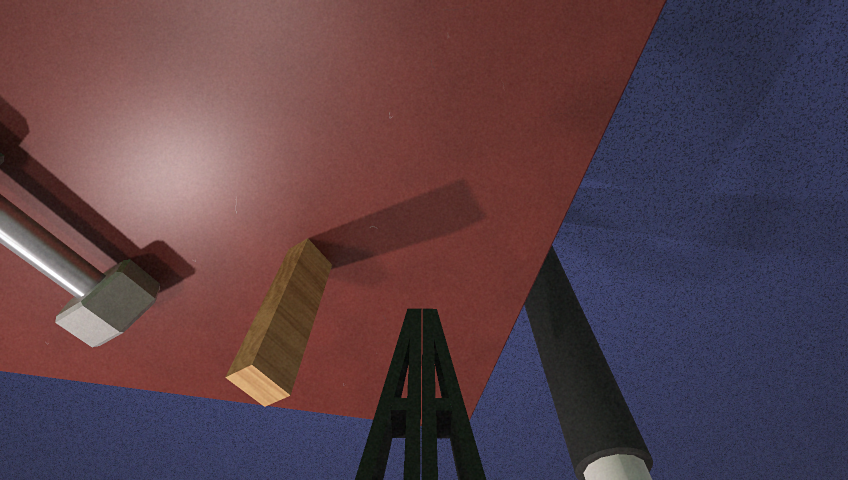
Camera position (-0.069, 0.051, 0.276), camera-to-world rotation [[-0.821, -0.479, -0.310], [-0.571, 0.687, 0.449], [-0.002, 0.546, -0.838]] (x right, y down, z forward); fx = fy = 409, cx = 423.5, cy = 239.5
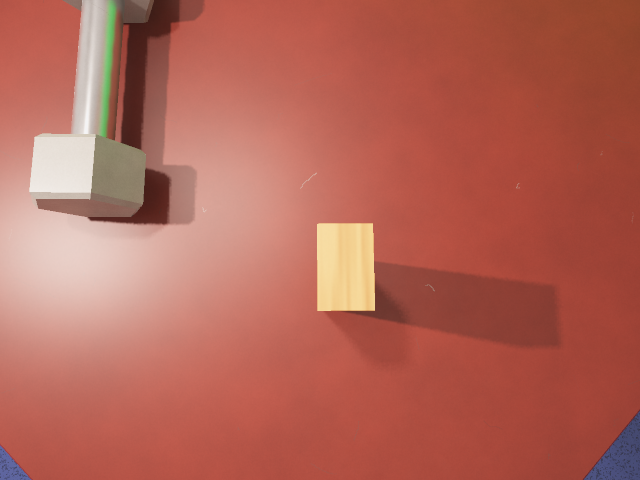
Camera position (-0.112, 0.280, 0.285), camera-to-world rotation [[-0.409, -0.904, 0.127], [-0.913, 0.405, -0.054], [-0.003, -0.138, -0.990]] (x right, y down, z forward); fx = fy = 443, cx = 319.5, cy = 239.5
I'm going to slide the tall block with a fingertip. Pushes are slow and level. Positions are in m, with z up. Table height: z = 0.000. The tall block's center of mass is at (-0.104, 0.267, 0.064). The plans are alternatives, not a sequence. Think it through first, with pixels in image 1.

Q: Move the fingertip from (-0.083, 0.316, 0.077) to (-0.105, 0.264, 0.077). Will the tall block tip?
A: Center of mass: (289, 309)
Path: (228, 351) to (287, 321)
The push is 0.077 m up, and the edge of the base is 0.010 m past the center of mass.
Tipping takes table friction over about 0.1, and most tables have more.
Answer: Yes

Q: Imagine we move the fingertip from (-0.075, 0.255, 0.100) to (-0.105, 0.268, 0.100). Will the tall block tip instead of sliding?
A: Center of mass: (289, 309)
Path: (234, 318) to (274, 352)
The push is 0.100 m up, and the edge of the base is 0.016 m past the center of mass.
Tipping takes table friction over about 0.2, and most tables have more.
Answer: Yes
